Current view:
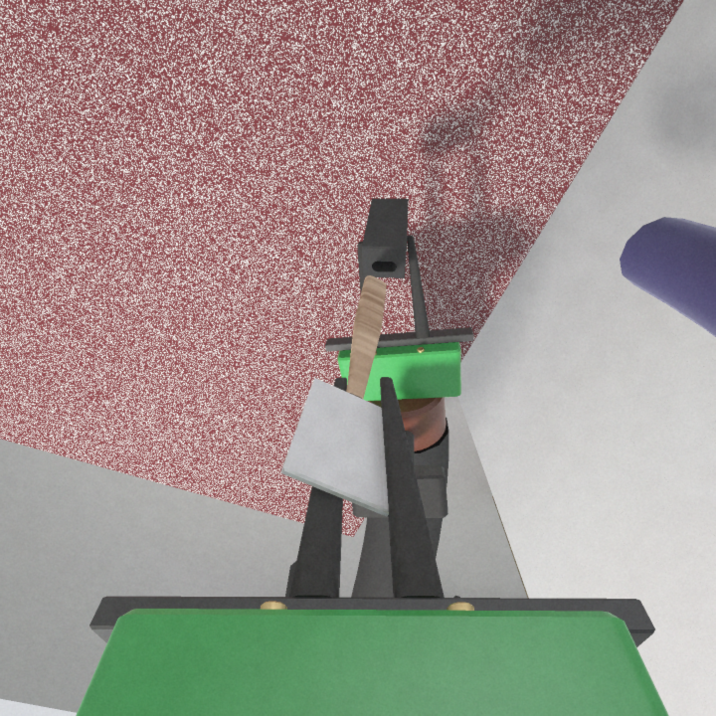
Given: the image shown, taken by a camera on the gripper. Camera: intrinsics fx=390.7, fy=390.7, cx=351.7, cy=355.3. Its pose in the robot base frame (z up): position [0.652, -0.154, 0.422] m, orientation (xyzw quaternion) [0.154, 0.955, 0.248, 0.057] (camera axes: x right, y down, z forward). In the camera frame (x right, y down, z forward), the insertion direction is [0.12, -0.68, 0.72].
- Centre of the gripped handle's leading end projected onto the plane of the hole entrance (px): (377, 269)
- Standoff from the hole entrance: 12.8 mm

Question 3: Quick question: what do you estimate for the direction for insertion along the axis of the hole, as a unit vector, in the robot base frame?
[-0.16, -0.20, -0.97]
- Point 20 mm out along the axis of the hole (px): (382, 285)

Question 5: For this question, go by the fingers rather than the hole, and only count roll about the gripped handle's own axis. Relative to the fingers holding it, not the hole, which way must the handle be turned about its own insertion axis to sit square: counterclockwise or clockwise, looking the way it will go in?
Counterclockwise

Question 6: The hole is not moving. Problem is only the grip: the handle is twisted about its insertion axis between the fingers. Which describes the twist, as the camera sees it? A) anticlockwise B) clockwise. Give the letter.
B

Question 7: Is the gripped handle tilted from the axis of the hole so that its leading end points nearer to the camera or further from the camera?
Further

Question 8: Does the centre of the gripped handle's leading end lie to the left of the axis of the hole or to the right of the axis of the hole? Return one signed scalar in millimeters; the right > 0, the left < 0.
-3.7

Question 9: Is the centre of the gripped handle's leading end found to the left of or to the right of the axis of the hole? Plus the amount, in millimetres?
Left, 3.7 mm

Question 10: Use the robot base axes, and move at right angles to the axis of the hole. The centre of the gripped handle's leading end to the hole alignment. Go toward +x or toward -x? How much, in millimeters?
-x, 4.3 mm

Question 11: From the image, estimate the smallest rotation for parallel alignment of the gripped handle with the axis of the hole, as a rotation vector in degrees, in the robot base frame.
[-11, 4, 1]
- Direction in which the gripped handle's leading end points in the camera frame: [0.12, -0.51, 0.85]
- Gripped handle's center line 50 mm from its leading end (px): (369, 317)
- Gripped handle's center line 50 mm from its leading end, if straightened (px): (368, 336)

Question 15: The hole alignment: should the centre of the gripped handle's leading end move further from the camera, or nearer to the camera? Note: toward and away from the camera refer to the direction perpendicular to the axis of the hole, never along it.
Nearer

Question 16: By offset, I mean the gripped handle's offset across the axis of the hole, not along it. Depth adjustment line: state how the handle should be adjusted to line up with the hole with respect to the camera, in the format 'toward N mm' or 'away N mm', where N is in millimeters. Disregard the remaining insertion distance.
toward 2.3 mm
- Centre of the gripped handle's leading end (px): (375, 280)

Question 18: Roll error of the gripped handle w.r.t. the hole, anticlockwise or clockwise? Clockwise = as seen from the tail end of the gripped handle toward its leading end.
Clockwise
